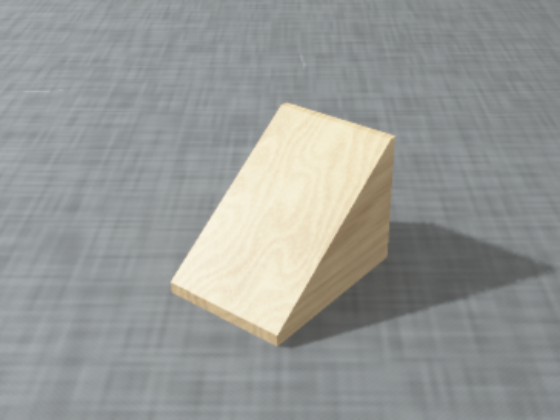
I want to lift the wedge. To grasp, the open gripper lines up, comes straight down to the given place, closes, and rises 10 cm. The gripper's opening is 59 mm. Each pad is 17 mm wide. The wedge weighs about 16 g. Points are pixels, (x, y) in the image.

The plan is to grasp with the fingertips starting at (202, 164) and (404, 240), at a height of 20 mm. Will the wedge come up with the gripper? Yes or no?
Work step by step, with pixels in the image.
Way in: clear.
The fingers overlap it by 9 mm from their tips.
Width at the pads: 31 mm
Once gripped, the pads press on it head-on.
Weight: about 16 g
Center of mass: (298, 222), 1 mm horizontally from the middle of where it's gripped
The pads can hold that.
Answer: Yes
